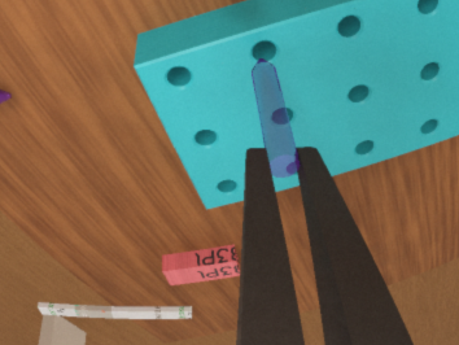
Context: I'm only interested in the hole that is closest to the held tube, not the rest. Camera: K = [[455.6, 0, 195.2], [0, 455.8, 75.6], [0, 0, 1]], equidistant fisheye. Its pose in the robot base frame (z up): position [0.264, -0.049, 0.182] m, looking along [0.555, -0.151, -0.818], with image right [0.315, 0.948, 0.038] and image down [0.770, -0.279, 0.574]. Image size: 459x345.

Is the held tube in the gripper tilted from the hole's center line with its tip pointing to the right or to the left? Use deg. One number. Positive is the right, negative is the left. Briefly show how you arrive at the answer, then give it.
Tip at (261, 60)
50 mm back along its center line: (279, 145)
If it were straight, that would be at (285, 147)
The difference has a component of 4.7 px to the left
At about 3.19 px/mm, that's 4.7 / 3.19 = 1.5 mm
Its back end leans asin(1.5 / 50) = 2° that way, so its tip points to the right
Answer: 2
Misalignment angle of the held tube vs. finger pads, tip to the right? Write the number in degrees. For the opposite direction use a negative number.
0
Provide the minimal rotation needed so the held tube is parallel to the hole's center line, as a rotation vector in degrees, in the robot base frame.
[-2, 2, 0]
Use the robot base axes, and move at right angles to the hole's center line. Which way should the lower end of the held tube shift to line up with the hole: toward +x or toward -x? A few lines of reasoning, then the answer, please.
Move to the right ≈ 2.3 mm, along [0.00, 1.00, 0.00]
Move away from the viewer ≈ 1.5 mm, along [1.00, 0.00, 0.00]
x: 2.3 × 0.0 + 1.5 × 1.0 = 1.5 mm
Answer: +x
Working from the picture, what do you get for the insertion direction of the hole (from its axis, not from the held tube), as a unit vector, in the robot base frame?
[0.00, 0.00, -1.00]
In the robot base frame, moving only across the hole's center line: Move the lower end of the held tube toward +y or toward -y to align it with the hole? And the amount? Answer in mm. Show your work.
Move to the right ≈ 2.3 mm, along [0.00, 1.00, 0.00]
Move away from the viewer ≈ 1.5 mm, along [1.00, 0.00, 0.00]
y: 2.3 × 1.0 + 1.5 × 0.0 = 2.3 mm
Answer: 2.3 mm +y
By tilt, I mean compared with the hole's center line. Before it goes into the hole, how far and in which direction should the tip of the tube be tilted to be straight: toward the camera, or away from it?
2° toward the camera
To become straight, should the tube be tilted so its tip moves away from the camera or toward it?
It should be tilted so its tip moves toward the camera.
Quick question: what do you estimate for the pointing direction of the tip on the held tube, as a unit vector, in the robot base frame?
[0.03, 0.03, -1.00]
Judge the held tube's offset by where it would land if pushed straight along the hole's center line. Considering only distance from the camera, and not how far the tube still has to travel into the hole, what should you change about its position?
Move it farther from the camera
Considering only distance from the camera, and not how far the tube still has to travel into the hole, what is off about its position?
It is too close to the camera
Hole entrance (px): (264, 52)
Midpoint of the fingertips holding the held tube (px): (280, 151)
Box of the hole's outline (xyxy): [252, 42, 276, 63]
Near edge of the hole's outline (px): (261, 42)
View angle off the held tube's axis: 33°
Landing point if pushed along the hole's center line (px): (258, 51)
